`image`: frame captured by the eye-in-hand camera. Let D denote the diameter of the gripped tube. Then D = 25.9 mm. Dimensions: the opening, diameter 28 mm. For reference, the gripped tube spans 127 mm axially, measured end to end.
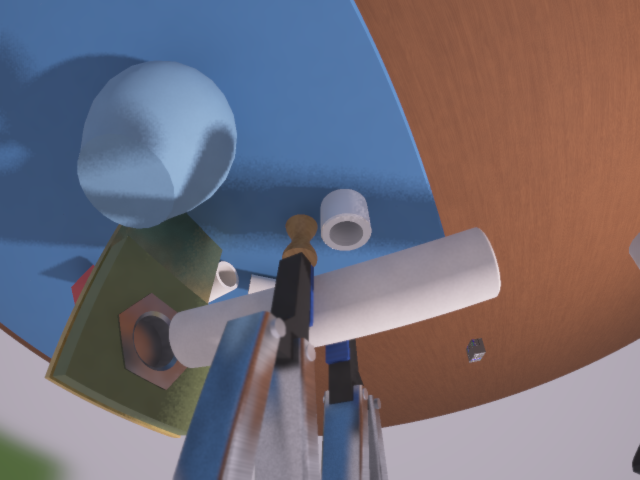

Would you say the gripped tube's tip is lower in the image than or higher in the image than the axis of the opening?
lower

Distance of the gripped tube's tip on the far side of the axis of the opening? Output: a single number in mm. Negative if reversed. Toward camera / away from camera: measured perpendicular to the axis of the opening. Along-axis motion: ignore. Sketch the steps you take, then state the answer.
Tip at (188, 339), opening at (157, 340)
Gap along the axis ≈ 30.0 mm
Pushed straight in, it lands at (150, 348)
Its miss has a component of 8.4 px nearer to the camera
Scale that way ≈ 1.47 px/mm
Offset = 8.4 / 1.47 = 5.7 mm
Final answer: -5.7

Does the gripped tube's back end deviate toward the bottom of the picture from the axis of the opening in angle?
yes

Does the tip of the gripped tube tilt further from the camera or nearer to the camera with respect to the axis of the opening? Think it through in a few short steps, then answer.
Tip at (188, 339)
50 mm back along its center line: (288, 318)
If it were straight, that would be at (280, 315)
The difference has a component of 7.9 px further from the camera
At about 1.3 px/mm, that's 7.9 / 1.3 = 6.1 mm
Its back end leans asin(6.1 / 50) = 7° that way, so its tip points nearer to the camera
Final answer: nearer

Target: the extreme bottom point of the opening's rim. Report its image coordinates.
(165, 366)

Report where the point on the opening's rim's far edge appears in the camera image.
(176, 336)

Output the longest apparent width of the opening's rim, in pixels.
54 px

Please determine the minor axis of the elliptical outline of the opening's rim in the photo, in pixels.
40 px

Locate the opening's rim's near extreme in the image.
(137, 345)

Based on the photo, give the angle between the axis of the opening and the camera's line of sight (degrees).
38°

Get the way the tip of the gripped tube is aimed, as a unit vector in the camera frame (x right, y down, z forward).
[-0.93, 0.29, 0.22]

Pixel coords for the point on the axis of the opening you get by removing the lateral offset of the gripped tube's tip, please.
(195, 331)
